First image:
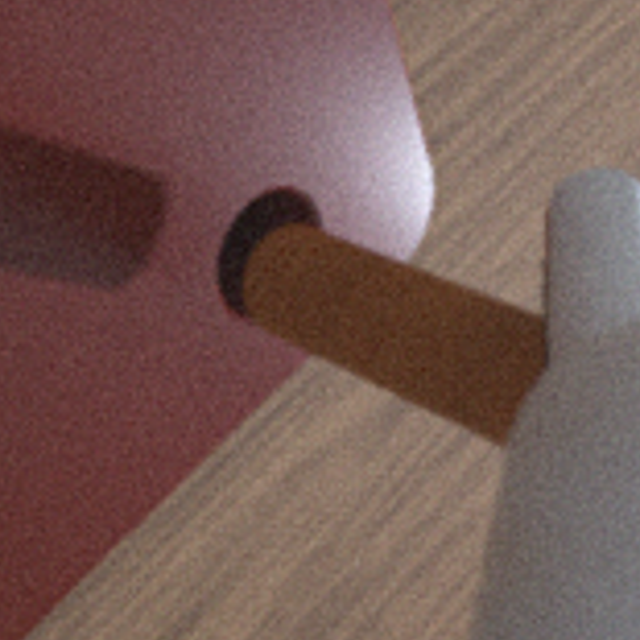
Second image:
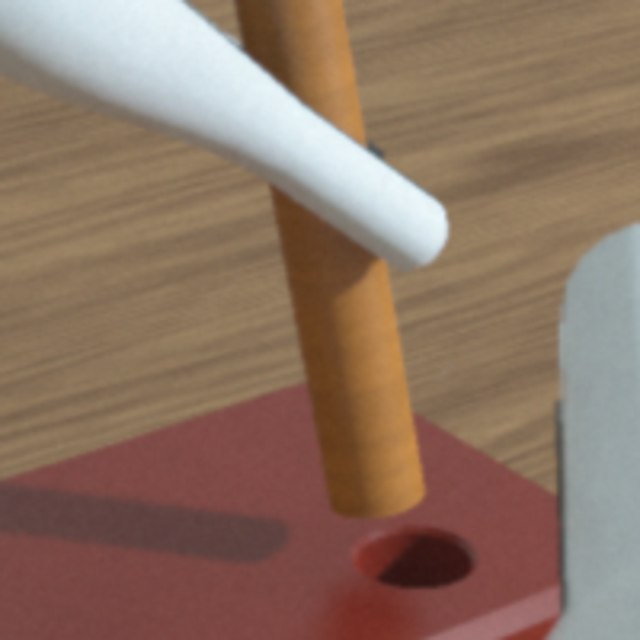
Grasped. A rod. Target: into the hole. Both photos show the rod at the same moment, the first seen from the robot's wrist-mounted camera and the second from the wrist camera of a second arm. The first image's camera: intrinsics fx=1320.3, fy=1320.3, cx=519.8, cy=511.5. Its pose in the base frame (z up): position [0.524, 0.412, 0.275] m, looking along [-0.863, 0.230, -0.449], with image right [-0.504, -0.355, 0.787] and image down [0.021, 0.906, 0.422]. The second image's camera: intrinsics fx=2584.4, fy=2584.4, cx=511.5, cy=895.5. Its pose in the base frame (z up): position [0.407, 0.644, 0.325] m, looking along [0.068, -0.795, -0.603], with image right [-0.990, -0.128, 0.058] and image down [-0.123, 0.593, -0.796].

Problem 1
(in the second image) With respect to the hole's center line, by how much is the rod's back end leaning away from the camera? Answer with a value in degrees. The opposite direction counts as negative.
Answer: 5

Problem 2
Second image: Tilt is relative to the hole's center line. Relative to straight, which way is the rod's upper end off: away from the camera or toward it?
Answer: Its upper end is off away from the camera.

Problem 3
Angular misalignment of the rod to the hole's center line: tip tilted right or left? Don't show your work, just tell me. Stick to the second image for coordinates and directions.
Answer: right

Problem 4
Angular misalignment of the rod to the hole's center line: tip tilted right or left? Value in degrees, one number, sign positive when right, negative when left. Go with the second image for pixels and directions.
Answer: 11
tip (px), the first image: [292, 281]
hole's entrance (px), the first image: [271, 257]
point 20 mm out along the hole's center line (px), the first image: [452, 343]
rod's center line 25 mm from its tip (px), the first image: [504, 373]
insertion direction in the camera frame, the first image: [-0.79, -0.42, 0.45]
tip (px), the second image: [377, 498]
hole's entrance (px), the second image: [414, 556]
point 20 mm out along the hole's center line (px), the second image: [422, 368]
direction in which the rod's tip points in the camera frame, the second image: [0.14, 0.84, 0.53]
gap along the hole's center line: 6 mm
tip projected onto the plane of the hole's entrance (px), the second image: [375, 554]
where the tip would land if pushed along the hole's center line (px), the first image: [239, 255]
